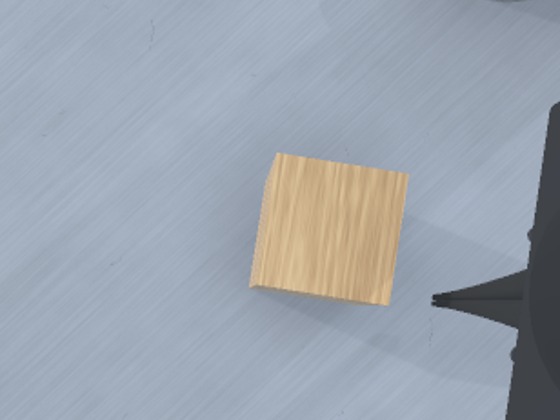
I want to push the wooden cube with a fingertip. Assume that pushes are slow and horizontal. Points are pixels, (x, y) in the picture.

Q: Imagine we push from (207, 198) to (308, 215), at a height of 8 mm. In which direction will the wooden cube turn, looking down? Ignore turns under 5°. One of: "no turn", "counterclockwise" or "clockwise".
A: clockwise

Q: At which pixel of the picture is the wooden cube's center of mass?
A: (320, 237)

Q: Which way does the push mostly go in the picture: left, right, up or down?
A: right
